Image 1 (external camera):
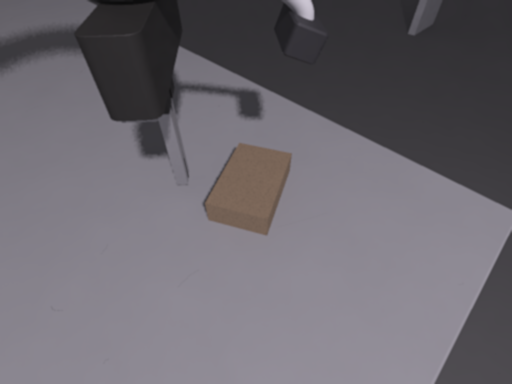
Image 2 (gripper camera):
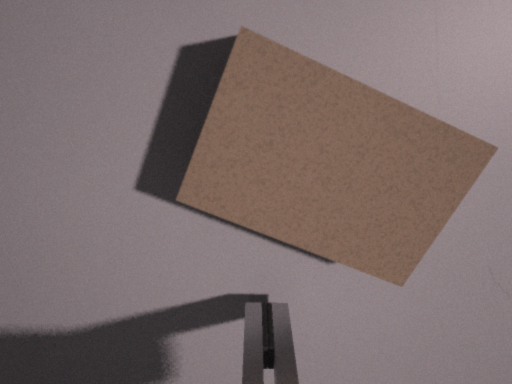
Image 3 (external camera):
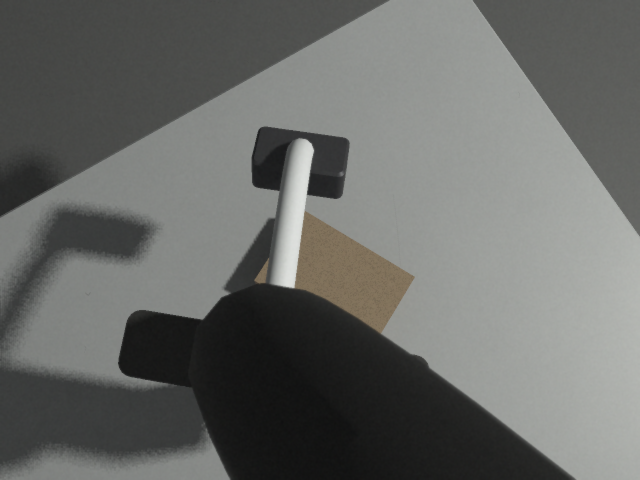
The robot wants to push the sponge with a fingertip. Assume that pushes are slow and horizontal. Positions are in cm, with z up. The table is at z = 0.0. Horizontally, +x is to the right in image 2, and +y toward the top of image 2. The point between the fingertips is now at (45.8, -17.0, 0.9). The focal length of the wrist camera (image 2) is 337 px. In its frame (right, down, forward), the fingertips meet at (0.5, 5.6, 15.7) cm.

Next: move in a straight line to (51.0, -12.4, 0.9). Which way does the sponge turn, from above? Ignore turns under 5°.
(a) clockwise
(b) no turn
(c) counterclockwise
c

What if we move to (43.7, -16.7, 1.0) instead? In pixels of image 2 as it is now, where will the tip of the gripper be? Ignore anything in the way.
(220, 307)

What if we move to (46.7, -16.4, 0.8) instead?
(284, 298)

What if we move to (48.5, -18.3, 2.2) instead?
(327, 355)

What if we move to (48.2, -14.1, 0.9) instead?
(322, 257)

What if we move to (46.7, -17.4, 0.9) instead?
(285, 318)
